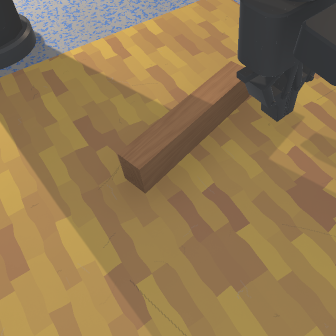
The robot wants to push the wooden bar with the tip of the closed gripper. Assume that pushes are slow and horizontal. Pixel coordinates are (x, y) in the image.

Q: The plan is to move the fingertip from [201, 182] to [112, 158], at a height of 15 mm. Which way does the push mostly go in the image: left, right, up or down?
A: left

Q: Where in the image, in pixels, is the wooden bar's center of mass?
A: [192, 121]

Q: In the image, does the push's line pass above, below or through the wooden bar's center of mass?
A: Below it

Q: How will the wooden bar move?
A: It slides, and turns clockwise by about 30° (seen from above).
